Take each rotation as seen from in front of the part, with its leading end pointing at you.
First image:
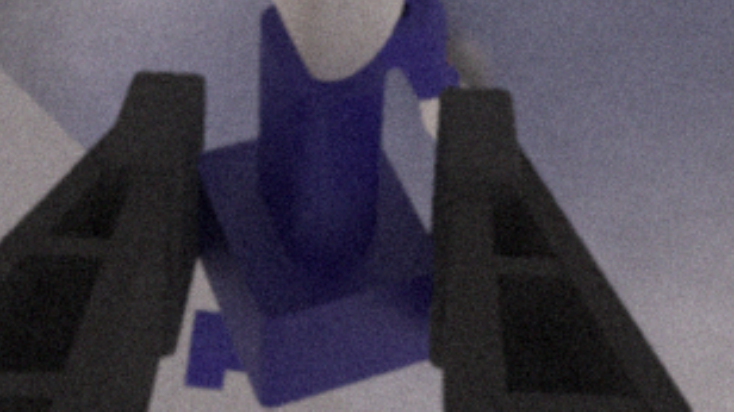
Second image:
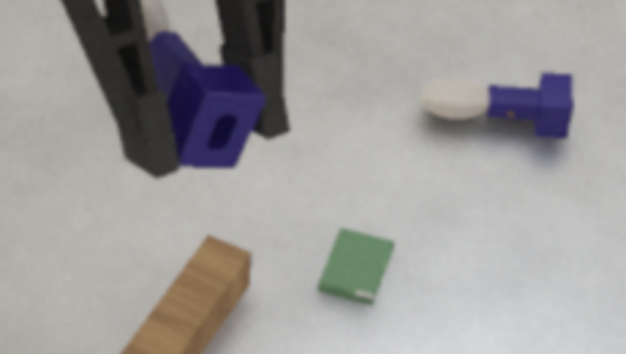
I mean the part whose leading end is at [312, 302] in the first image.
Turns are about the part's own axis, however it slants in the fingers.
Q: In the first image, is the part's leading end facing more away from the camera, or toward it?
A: away

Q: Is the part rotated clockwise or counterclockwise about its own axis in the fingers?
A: clockwise
